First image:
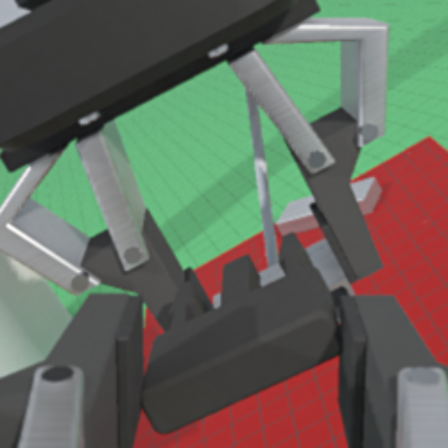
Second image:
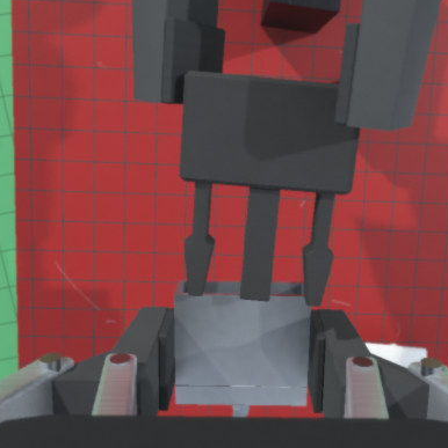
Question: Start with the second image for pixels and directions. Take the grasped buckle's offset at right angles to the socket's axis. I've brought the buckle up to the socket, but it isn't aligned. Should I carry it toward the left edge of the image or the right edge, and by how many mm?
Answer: The left edge, 3.0 mm
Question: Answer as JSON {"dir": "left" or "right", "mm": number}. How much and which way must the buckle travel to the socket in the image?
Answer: {"dir": "left", "mm": 3.0}
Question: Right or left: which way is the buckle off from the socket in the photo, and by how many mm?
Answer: Right, 3.0 mm
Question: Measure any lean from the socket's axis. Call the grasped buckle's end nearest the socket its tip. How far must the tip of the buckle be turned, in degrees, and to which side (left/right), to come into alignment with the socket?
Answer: 4 degrees, right
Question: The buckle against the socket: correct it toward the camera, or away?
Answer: away
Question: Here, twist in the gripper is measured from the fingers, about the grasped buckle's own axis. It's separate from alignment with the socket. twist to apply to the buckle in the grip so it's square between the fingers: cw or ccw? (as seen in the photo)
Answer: cw
